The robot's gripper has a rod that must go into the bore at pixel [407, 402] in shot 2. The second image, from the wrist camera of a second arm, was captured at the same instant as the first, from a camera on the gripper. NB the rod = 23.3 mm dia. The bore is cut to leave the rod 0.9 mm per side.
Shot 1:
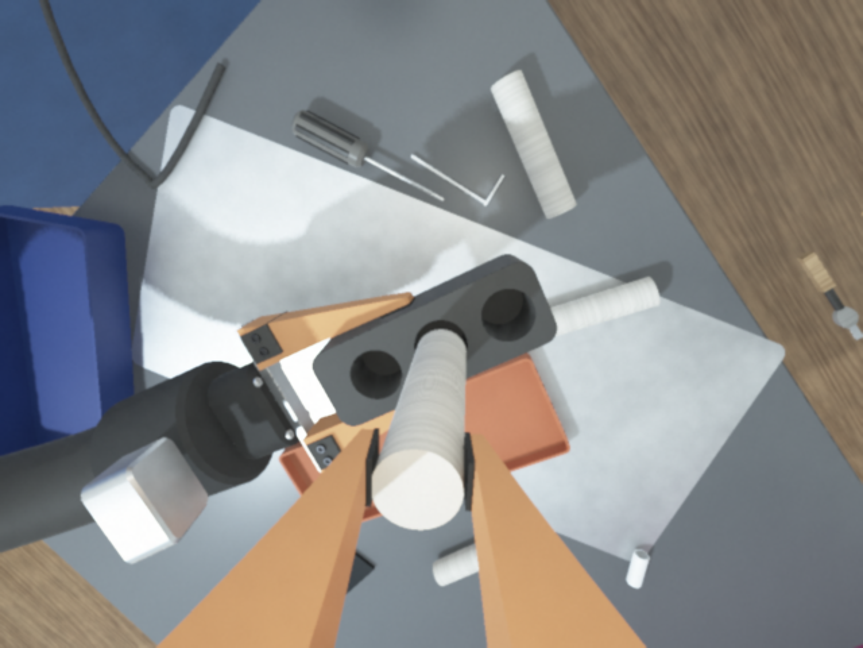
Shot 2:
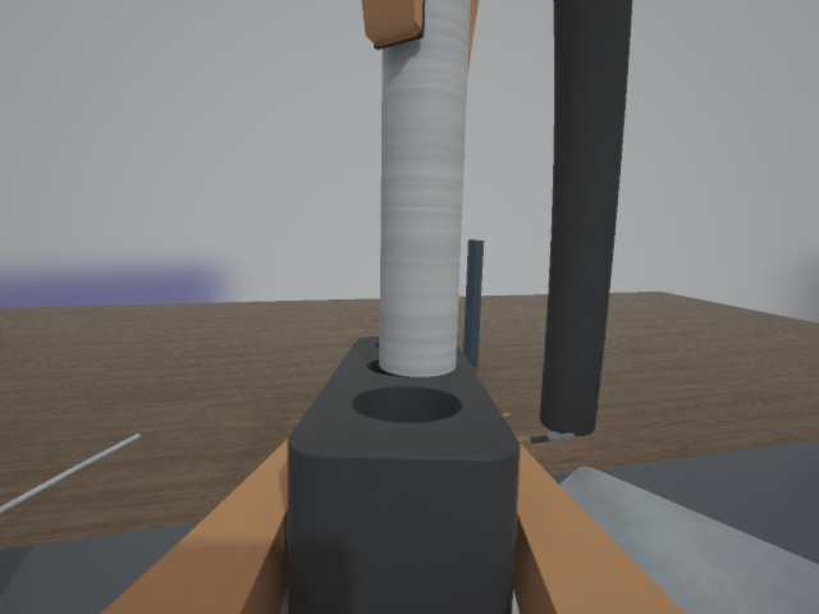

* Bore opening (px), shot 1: [376, 375]
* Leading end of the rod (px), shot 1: [441, 353]
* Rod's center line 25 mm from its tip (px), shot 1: [437, 373]
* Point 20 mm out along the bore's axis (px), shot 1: [369, 391]
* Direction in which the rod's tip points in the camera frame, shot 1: [0.08, -0.28, 0.96]
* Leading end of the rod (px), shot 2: [417, 364]
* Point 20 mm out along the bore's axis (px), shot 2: [409, 314]
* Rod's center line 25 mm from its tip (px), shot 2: [419, 282]
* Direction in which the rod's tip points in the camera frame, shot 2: [-0.02, 0.99, 0.17]
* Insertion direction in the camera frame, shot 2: [-0.02, 1.00, 0.10]
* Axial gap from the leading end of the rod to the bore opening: 1.0 mm
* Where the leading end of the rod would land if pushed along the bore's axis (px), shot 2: [417, 367]
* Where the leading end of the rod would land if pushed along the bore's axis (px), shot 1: [441, 352]
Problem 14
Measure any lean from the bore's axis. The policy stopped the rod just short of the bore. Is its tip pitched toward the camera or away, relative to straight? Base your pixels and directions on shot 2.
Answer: Its tip is pitched away from the camera.
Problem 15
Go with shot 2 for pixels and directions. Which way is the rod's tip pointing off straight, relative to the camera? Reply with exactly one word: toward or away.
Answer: away
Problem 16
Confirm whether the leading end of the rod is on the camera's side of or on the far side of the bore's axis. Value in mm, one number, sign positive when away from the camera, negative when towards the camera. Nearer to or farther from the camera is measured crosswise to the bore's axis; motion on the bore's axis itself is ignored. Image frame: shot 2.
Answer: 33.1
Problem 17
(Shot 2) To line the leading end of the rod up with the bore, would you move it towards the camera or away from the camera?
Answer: Towards
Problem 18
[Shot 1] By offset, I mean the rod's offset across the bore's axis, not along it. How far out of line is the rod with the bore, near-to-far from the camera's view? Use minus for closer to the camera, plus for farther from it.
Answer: -17.5 mm
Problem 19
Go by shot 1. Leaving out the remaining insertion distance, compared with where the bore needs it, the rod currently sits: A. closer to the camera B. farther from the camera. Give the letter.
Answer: A
